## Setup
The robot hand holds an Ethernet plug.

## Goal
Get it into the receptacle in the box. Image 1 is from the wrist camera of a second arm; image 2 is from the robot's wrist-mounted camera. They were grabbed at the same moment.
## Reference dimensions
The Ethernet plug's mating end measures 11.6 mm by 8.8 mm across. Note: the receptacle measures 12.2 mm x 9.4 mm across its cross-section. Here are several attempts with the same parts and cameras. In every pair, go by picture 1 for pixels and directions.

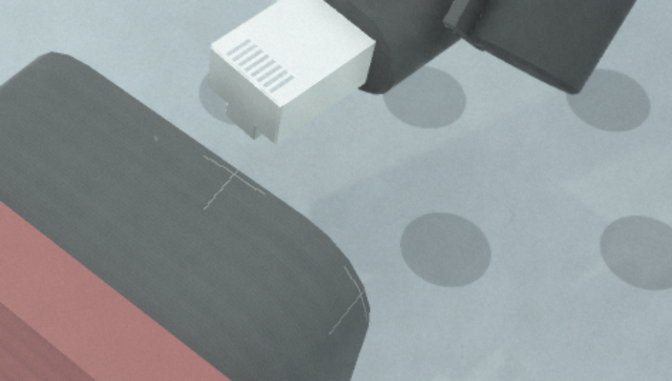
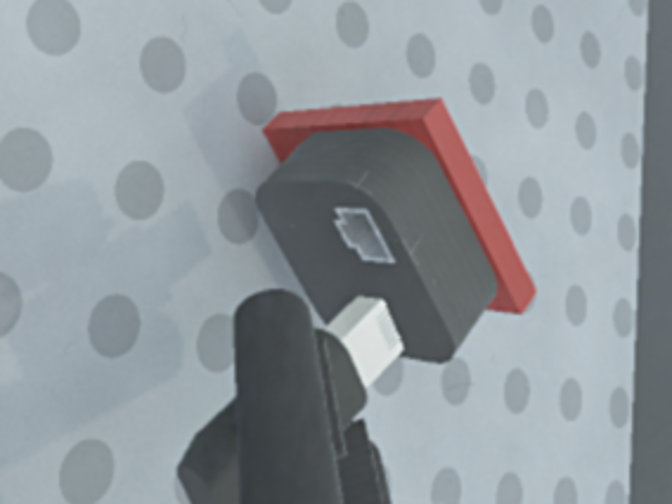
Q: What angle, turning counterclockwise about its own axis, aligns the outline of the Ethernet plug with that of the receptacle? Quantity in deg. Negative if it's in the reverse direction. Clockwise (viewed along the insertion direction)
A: -0.9

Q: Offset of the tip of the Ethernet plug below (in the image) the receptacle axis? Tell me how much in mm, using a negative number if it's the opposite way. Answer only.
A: -14

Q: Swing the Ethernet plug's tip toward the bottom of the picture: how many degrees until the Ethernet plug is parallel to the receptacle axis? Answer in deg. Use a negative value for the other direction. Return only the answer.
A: +6.6

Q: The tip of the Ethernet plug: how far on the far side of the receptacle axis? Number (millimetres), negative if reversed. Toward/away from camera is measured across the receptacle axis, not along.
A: +1

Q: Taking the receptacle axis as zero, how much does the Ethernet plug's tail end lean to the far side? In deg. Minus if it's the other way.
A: -2.9

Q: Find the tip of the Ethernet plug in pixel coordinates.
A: (242, 96)

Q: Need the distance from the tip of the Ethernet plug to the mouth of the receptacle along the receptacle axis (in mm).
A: 11

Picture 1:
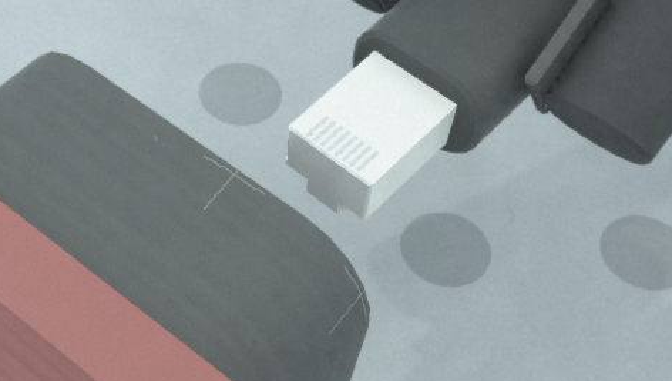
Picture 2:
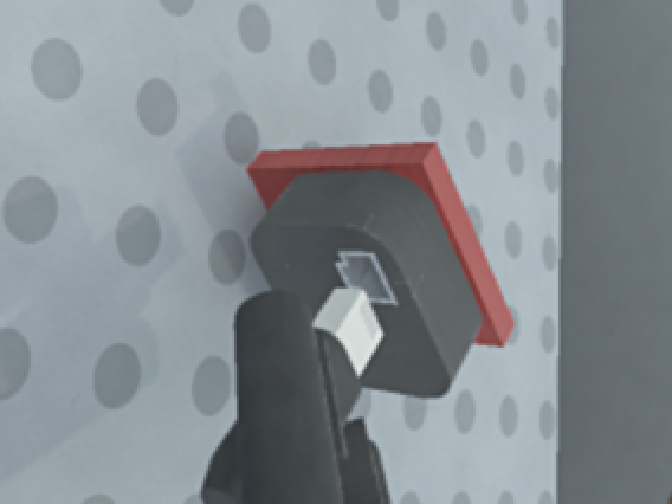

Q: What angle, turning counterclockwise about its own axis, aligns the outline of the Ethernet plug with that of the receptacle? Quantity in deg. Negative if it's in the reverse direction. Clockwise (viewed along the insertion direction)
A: +1.0

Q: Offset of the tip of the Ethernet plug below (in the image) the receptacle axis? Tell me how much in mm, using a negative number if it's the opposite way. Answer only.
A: -1

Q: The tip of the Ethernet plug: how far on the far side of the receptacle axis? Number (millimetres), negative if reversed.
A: -3

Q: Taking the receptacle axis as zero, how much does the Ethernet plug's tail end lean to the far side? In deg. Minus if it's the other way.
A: -3.9

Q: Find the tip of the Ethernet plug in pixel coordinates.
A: (325, 174)

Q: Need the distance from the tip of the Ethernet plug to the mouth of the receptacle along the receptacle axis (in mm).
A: 10
